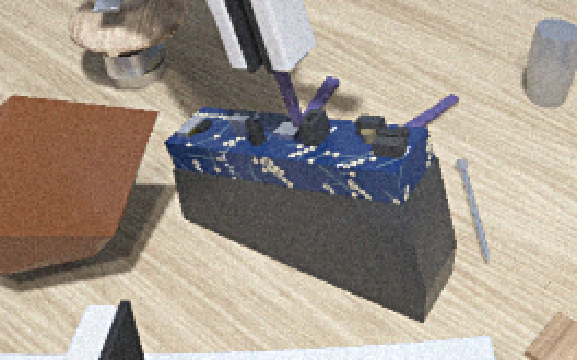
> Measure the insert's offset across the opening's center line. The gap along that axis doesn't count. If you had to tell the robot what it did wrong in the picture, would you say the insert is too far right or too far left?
I'd say it's too far left.
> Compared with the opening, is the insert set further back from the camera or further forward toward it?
Further forward
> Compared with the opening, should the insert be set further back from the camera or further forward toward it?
Further back
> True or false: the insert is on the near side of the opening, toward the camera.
True
